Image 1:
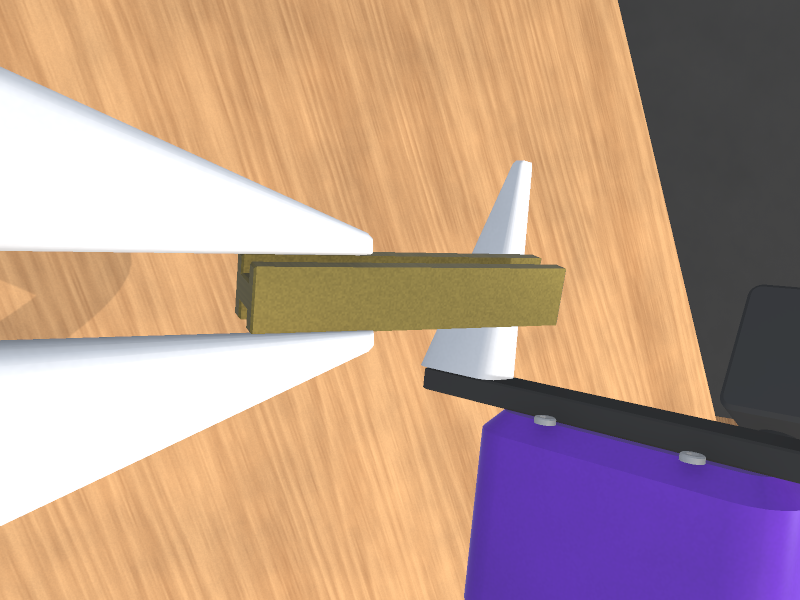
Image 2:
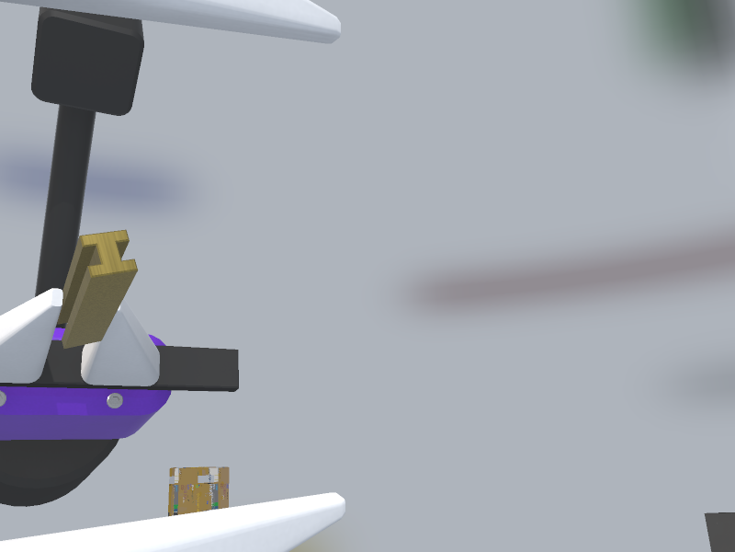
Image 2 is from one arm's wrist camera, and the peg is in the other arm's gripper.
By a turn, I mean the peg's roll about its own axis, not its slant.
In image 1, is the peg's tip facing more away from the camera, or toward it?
away

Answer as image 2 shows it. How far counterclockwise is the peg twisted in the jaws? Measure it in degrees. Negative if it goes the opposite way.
16.5
